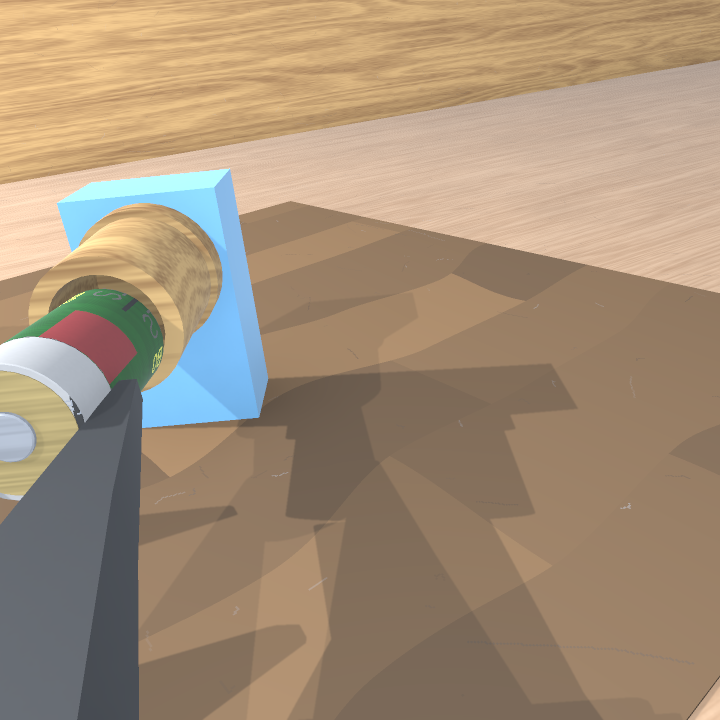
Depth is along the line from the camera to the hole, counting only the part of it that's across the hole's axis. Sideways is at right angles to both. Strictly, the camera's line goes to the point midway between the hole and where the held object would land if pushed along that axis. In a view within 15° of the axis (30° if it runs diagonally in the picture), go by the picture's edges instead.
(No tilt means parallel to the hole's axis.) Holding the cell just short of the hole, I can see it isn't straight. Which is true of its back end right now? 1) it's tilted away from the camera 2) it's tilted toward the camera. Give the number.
2
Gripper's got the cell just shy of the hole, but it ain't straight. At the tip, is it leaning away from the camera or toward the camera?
Away
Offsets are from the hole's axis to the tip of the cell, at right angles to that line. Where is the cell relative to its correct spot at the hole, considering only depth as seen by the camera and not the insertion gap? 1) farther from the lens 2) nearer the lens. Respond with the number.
1
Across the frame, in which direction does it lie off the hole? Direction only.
right
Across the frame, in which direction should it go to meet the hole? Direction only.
left
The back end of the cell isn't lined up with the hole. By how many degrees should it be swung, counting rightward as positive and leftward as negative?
+4°
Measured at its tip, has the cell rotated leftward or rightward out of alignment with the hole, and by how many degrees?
Rightward, 4°
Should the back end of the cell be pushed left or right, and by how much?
Right, 4°
